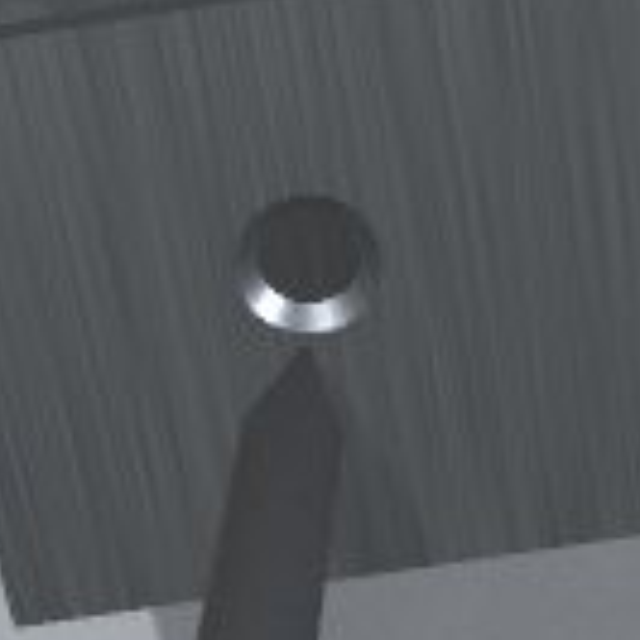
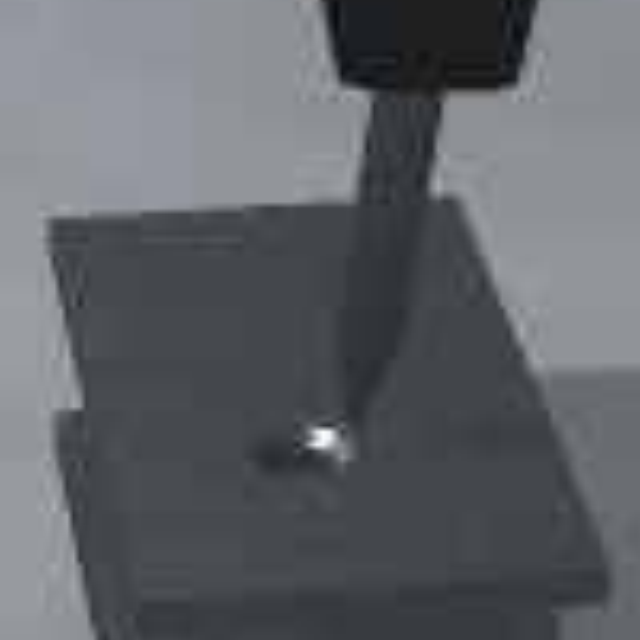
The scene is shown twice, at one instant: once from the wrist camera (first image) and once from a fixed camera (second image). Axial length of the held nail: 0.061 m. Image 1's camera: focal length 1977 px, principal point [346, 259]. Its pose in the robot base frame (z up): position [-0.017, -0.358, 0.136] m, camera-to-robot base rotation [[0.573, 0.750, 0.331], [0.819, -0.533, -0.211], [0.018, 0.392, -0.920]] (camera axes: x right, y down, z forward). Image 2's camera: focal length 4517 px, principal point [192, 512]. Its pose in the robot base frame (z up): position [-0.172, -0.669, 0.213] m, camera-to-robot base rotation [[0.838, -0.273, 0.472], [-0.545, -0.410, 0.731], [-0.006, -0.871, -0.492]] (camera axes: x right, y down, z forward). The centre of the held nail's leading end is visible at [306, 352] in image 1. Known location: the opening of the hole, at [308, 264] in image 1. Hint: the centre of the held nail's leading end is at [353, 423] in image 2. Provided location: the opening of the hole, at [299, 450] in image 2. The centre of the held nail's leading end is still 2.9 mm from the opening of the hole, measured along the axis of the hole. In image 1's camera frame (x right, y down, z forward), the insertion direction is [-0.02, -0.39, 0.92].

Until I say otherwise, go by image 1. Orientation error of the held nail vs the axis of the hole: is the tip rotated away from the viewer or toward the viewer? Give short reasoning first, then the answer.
Tip at [306, 352]
20 mm back along its center line: [270, 561]
If it were straight, that would be at [305, 521]
The difference has a component of 43.1 px away from the viewer
At about 16.66 px/mm, that's 43.1 / 16.66 = 2.6 mm
Its tail end leans asin(2.6 / 20) = 7° that way, so its tip points toward the viewer
=> toward
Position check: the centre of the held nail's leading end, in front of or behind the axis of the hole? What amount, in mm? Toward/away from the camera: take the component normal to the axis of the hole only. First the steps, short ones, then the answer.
Image 1: tip at [306, 352], hole at [308, 264]
Image 2: tip at [353, 423], hole at [299, 450]
Let g be the gap along the axis, d the offset away from image 1's camera, and s the offset to the right in image 1
s ≈ -0.2 mm
In image 1 it looks 5.3 mm out along the axis: 0.39 g + 0.92 d = 5.3
In image 2 it looks 2.4 mm out along the axis: 0.88 g - 0.01 d + 0.48 s = 2.4
Solving: g = 2.9 mm, d = 4.5 mm
=> behind, 4.5 mm
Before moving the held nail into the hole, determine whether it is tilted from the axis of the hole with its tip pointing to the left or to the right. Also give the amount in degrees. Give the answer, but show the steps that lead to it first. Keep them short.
Tip at [306, 352]
20 mm back along its center line: [270, 561]
If it were straight, that would be at [305, 521]
The difference has a component of 35.1 px to the left
At about 19.29 px/mm, that's 35.1 / 19.29 = 1.8 mm
Its tail end leans asin(1.8 / 20) = 5° that way, so its tip points to the right
=> right, 5°
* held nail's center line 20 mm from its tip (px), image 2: [386, 226]
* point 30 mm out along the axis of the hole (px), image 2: [301, 134]
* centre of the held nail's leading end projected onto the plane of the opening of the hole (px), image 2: [352, 452]
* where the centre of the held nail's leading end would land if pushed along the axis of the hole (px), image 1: [306, 332]
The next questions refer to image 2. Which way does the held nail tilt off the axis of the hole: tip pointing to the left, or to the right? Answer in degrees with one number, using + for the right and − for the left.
-7
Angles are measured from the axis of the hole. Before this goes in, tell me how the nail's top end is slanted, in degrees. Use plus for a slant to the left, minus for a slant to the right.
-7°
